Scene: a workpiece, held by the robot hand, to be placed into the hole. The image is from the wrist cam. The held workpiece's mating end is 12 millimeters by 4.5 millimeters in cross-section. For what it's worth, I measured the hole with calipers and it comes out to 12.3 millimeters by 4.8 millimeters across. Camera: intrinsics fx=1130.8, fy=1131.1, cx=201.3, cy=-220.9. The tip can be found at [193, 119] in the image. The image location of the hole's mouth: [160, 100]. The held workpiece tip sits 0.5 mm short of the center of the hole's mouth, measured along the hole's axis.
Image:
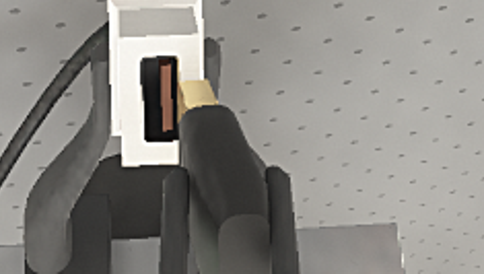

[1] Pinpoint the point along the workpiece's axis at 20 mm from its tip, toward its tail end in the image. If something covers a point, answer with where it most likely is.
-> [218, 188]
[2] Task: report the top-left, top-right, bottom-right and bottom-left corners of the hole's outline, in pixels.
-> [142, 59], [176, 57], [178, 141], [144, 142]
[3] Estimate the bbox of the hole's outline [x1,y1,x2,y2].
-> [142, 57, 178, 142]
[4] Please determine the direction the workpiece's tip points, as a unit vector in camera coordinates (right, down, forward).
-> [-0.16, -0.14, 0.98]
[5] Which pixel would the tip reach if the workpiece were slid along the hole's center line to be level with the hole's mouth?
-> [193, 118]
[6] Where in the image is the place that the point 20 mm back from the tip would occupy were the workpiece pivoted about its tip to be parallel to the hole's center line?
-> [204, 184]
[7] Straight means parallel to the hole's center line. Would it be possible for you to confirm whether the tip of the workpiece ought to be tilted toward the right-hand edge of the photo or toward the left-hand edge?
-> It ought to be tilted toward the right-hand edge.
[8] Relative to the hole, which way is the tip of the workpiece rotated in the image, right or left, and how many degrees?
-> Left, 5 degrees
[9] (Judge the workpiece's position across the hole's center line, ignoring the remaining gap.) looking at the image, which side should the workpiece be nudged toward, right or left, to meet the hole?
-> left
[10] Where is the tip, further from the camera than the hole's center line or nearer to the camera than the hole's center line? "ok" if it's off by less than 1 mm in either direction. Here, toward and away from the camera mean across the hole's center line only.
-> further
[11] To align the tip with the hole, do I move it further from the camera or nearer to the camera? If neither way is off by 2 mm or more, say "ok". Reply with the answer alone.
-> nearer
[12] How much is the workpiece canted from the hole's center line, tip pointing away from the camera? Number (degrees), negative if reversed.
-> -3
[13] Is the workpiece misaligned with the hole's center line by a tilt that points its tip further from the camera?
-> no
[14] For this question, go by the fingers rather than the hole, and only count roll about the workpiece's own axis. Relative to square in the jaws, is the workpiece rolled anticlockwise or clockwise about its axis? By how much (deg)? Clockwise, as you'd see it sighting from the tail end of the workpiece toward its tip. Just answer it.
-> clockwise, 1°
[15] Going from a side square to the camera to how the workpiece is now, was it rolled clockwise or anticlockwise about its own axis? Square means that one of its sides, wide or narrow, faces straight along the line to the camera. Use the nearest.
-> clockwise
